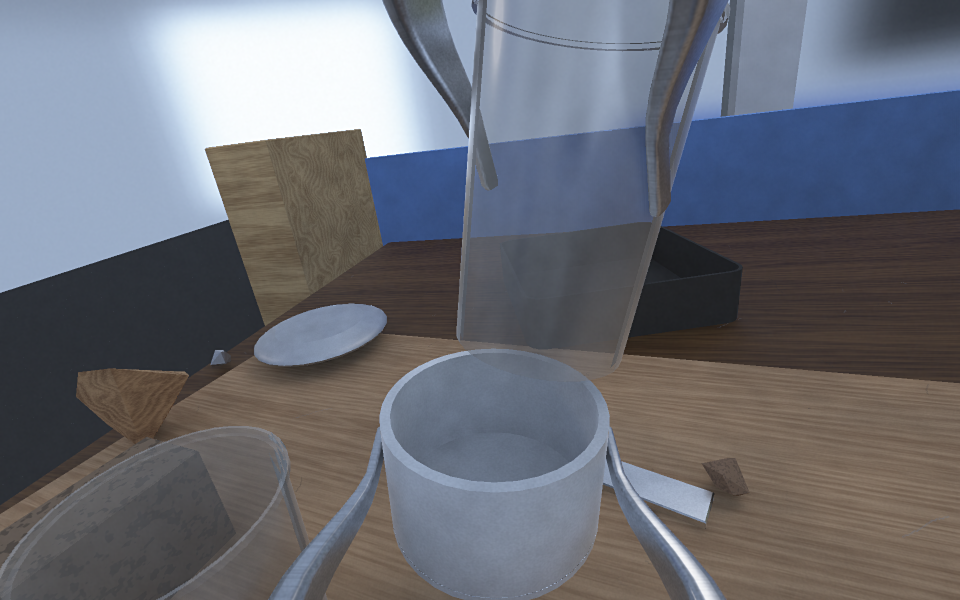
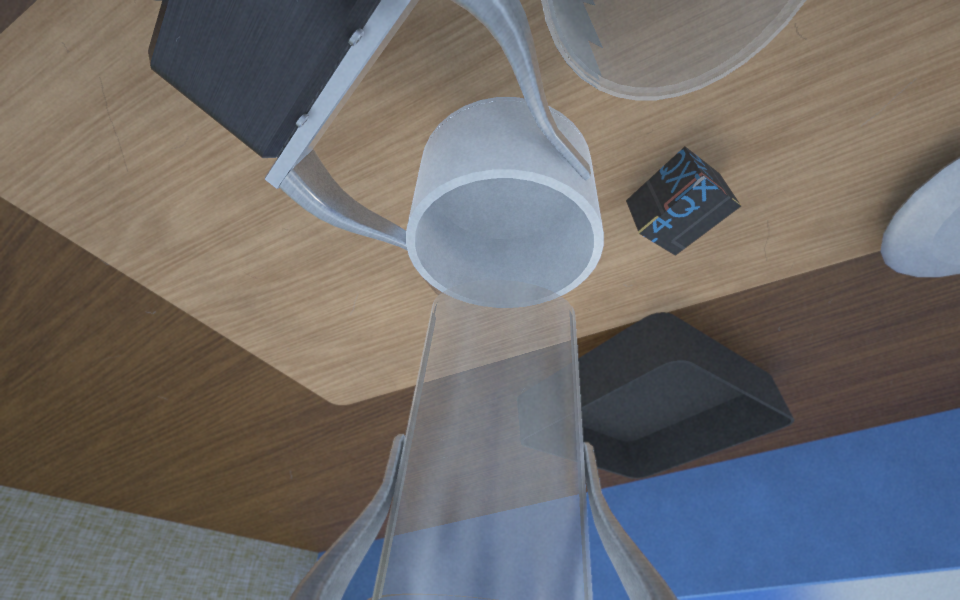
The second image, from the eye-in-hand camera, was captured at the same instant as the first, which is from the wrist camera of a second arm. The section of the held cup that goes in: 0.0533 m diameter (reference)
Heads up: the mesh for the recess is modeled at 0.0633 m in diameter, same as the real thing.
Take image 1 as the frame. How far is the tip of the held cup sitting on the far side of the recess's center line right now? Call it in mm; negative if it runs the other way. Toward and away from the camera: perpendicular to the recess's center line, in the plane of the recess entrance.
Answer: 16
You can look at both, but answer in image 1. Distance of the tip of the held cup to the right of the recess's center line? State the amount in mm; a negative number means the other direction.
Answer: 14
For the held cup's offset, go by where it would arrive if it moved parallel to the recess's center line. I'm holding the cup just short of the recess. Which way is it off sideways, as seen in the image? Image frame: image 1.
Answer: Right.
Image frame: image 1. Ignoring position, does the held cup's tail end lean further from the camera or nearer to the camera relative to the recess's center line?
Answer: Further
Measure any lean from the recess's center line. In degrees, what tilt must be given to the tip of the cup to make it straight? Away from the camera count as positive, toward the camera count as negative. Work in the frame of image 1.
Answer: +4°
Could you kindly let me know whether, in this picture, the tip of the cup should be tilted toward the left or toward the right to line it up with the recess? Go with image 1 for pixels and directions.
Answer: The tip should be tilted toward the right.
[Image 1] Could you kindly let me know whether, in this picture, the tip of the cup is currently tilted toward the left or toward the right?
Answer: The tip is tilted toward the left.
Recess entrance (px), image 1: (493,403)
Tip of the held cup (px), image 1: (537,339)
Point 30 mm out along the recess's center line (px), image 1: (492,316)
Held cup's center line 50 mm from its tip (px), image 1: (564,183)
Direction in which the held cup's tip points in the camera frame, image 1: [-0.12, 0.94, 0.33]
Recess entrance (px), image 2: (503,250)
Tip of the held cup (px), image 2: (502,316)
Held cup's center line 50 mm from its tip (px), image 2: (492,456)
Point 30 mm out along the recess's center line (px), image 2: (501,320)
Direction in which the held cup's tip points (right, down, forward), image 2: [0.09, -0.87, 0.48]
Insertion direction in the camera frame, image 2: [0.05, -0.80, 0.60]
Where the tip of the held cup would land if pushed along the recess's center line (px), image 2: (503,287)
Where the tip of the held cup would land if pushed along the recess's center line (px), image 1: (536,377)
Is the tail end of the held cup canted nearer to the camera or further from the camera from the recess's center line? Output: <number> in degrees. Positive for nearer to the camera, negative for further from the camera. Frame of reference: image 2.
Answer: -8
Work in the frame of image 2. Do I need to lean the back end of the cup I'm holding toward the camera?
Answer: Yes.
